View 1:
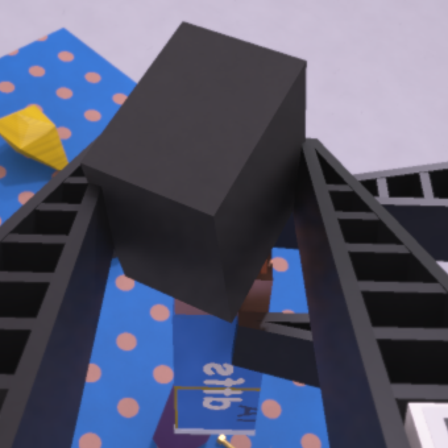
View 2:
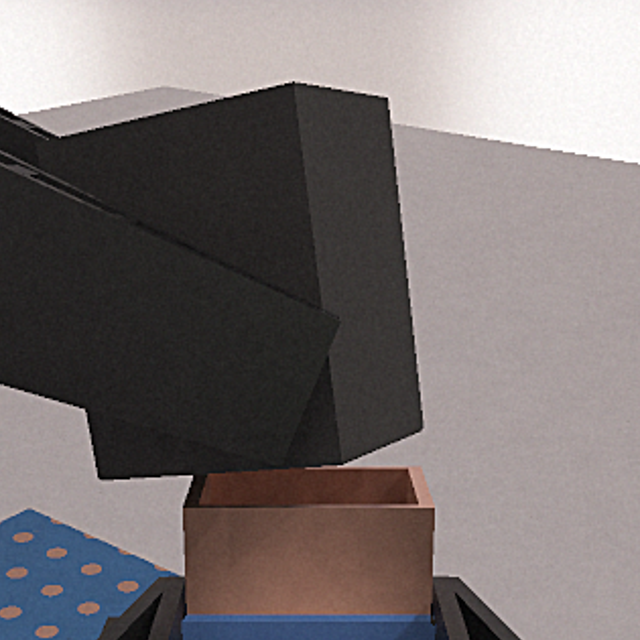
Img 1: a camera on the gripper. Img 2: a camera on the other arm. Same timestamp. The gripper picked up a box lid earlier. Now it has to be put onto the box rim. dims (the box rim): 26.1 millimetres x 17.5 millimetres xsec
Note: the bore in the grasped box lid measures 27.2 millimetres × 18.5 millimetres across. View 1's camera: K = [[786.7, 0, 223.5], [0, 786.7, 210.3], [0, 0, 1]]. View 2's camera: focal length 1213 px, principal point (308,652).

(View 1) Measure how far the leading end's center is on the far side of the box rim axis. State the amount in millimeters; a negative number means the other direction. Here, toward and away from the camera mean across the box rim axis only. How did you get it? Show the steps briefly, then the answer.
View 1: leading end at (217,232), box rim at (224,221)
View 2: leading end at (263,455), box rim at (308,485)
Let g be the gap along the axis, d the offset away from view 1's camera, and s the offset to the right in view 1
s ≈ -1.2 mm
In view 1 it looks -2.0 mm out along the axis: 0.63 g + 0.77 d + 0.01 s = -2.0
In view 2 it looks 3.2 mm out along the axis: 0.97 g - 0.01 d - 0.26 s = 3.2
Solving: g = 2.9 mm, d = -5.0 mm
So: -5.0

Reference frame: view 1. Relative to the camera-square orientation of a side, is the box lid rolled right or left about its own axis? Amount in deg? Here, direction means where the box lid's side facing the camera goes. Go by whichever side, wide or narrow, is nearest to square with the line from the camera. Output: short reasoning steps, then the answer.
Across its leading end, its midline runs from (166,212) to (270,254)
Square to the camera, that would run from (159,242) to (274,222)
So it's rolled about 36° left
So: Left, 36°

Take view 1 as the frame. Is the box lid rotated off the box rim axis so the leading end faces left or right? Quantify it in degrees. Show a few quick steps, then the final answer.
Leading end at (217,232)
30 mm back along its center line: (199,129)
If it were straight, that would be at (222,108)
The difference has a component of 21.4 px left
At about 6.7 px/mm, that's 21.4 / 6.7 = 3.2 mm
Its back end leans asin(3.2 / 30) = 6° that way, so its leading end points right
So: Right, 6°

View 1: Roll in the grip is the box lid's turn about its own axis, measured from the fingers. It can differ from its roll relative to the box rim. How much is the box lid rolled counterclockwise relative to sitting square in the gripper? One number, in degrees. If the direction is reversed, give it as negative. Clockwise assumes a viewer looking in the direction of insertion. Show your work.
Across its leading end, its midline runs from (166,212) to (270,254)
Square in the fingers, that would run from (159,234) to (275,230)
So it's rolled about 27° clockwise
So: -27

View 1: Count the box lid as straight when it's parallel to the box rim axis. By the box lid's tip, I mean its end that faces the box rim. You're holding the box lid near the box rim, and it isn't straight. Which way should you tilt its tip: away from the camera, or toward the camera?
toward

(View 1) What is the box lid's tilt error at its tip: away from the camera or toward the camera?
The tip is off by 8° away from the camera.

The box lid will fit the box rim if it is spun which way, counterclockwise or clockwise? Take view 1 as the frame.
counterclockwise

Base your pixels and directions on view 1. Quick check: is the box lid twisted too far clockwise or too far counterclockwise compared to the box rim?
clockwise
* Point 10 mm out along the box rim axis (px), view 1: (226,186)
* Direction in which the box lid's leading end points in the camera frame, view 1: [0.08, 0.53, 0.84]
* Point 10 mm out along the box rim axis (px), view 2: (308,394)
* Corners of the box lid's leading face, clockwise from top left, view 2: (98,481), (201,447), (424,430), (342,465)
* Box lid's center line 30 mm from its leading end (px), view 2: (221,165)
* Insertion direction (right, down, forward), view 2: [0.00, 0.92, 0.39]
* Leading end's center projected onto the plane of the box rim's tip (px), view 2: (263,482)
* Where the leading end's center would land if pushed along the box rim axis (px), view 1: (216,242)

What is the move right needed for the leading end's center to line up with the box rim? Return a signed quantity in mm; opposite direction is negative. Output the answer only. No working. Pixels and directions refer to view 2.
4.9

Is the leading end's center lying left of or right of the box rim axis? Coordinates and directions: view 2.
Left

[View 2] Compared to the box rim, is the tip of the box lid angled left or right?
Right.

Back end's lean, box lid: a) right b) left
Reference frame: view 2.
b
